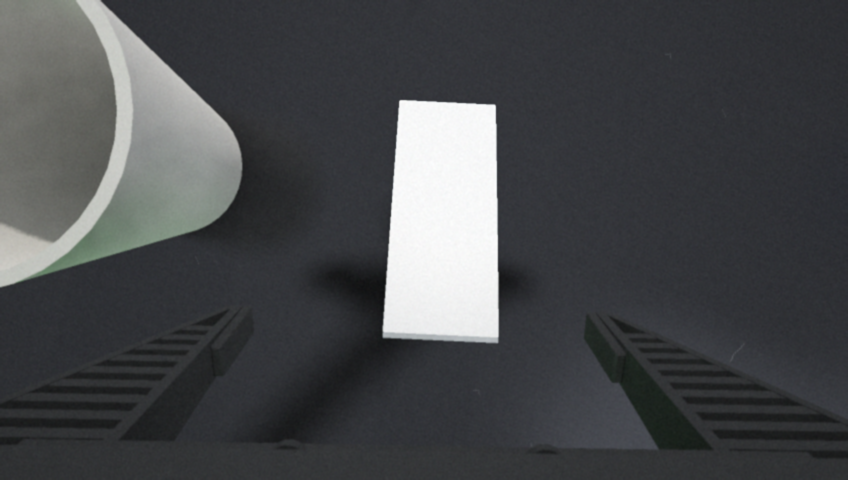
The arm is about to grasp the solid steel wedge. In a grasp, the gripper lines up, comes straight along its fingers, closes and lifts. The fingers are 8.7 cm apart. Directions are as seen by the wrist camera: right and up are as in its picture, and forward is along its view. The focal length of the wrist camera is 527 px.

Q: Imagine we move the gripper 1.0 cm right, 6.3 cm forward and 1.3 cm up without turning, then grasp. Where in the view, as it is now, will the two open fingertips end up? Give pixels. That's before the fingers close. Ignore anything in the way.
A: (332, 260) and (560, 264)

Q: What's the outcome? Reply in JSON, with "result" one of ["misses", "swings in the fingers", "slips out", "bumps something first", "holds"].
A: {"result": "holds"}

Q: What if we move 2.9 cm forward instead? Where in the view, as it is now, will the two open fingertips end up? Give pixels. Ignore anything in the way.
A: (282, 305) and (557, 310)

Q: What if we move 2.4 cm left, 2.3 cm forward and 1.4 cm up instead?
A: (197, 261) and (482, 266)

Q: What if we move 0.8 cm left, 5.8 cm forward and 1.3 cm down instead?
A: (283, 330) and (516, 334)

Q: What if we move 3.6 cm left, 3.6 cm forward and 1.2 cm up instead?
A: (179, 267) and (442, 272)

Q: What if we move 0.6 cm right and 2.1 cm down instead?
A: (277, 397) and (607, 403)

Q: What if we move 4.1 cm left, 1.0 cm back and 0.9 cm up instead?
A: (71, 286) and (427, 292)

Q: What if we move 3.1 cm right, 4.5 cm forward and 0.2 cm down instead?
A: (385, 304) and (634, 308)
